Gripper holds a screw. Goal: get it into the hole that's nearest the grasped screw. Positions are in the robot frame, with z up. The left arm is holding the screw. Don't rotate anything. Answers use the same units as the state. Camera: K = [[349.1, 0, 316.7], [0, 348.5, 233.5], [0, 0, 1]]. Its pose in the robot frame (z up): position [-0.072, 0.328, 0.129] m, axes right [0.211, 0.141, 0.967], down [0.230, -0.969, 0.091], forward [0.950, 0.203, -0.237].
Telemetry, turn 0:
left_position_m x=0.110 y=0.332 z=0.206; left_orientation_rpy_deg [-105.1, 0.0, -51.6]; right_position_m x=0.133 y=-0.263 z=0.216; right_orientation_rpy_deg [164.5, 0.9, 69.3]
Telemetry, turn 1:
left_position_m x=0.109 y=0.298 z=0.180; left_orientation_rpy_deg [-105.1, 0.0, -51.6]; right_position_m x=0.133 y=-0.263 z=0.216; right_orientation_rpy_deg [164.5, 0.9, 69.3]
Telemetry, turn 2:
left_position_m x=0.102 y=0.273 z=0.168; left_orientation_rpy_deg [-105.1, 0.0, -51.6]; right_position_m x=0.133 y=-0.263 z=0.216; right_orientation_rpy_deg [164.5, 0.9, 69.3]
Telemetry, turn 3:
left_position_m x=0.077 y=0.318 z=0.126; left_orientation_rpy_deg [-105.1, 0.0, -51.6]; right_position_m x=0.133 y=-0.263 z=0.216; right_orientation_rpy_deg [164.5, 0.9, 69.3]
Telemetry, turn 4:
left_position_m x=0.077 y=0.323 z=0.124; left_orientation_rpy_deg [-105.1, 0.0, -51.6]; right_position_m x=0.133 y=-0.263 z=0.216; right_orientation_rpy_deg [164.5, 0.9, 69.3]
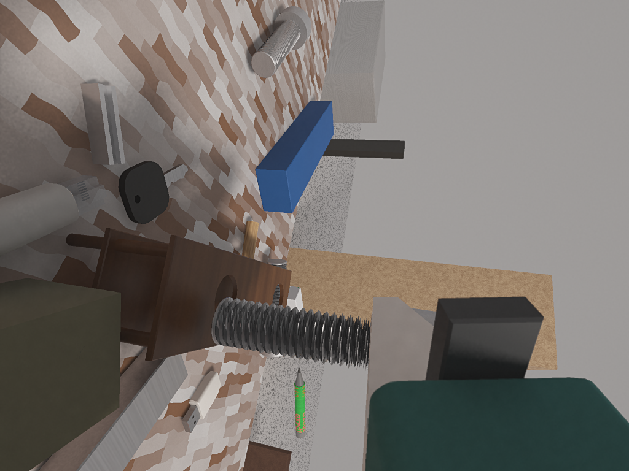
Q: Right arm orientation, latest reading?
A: [164.5, 0.9, 69.3]
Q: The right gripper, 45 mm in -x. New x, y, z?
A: x=0.088 y=-0.263 z=0.216
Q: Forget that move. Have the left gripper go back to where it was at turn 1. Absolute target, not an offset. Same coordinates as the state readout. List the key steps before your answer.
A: Now at x=0.077 y=0.323 z=0.124
Move by x=0.032 y=-0.025 z=0.056
x: 0.077 + 0.032 = 0.109
y: 0.323 - 0.025 = 0.298
z: 0.124 + 0.056 = 0.180
Answer: x=0.109 y=0.298 z=0.180
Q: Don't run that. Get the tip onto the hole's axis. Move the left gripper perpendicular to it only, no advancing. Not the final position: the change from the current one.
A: x=0.016 y=0.010 z=0.000
